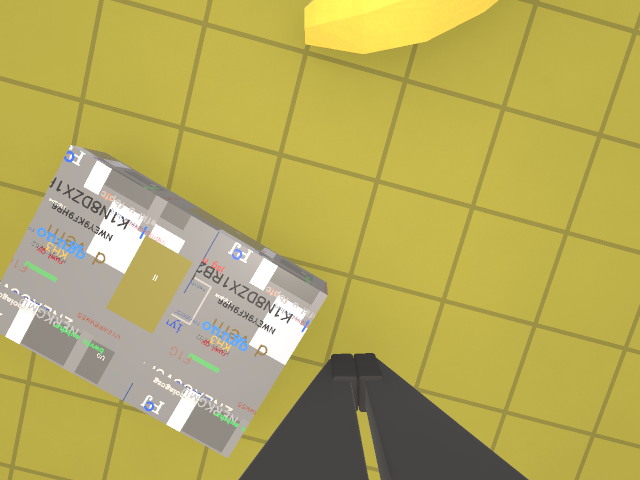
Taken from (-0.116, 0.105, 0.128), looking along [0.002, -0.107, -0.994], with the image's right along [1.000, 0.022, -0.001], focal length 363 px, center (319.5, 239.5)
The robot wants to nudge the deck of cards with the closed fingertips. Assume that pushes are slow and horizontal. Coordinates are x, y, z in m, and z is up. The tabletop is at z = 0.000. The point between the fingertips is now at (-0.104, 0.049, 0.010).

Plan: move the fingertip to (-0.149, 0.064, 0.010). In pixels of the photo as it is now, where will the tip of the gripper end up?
(219, 322)

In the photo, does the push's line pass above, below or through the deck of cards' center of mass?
Through it

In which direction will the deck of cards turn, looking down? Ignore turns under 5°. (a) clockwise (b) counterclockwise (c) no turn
c

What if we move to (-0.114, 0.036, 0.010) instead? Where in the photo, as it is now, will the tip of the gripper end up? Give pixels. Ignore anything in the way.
(323, 403)

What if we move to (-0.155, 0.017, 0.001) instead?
(211, 437)
